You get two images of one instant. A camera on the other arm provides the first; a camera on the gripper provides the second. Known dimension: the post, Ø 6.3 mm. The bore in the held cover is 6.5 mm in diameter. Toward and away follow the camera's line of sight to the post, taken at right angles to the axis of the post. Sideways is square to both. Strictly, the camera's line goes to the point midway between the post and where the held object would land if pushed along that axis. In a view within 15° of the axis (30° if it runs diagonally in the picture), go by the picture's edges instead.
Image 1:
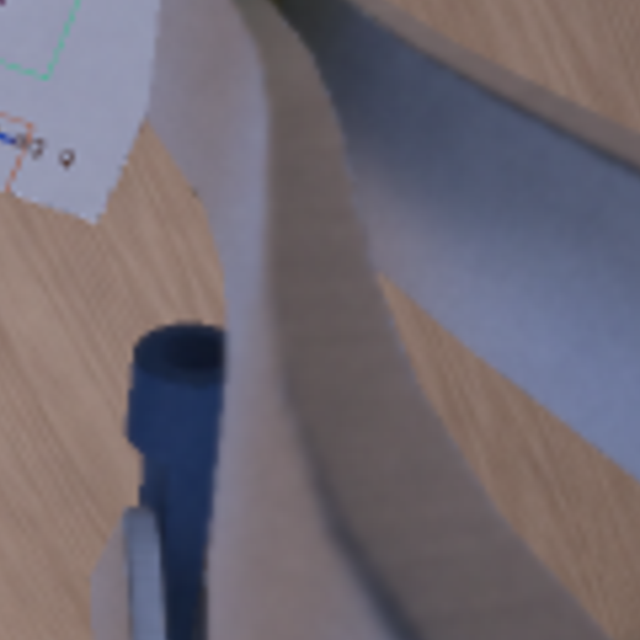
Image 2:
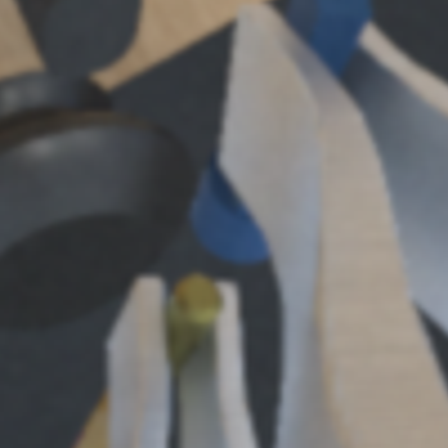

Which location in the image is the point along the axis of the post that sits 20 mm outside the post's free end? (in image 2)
(248, 216)
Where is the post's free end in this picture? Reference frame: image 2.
(201, 295)
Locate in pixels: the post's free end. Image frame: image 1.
(224, 202)
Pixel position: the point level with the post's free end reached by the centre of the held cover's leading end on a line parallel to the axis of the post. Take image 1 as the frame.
(215, 194)
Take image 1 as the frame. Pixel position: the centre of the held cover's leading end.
(194, 352)
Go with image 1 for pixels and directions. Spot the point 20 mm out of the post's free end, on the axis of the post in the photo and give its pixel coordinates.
(196, 406)
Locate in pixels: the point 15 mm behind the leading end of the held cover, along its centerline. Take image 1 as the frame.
(177, 487)
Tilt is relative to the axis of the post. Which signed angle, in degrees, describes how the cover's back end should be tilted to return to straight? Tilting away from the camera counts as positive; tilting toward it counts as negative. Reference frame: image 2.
-2°
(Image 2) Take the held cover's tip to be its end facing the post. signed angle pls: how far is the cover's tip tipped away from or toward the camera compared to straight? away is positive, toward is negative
-2°
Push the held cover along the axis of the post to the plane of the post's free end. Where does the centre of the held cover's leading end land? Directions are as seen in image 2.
(202, 281)
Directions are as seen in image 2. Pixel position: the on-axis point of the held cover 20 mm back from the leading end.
(282, 118)
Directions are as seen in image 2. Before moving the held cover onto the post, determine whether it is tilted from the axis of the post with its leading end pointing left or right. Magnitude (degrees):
4° right
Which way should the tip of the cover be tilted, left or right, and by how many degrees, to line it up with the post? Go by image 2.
Left, 4 degrees
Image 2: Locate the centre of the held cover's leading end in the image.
(238, 221)
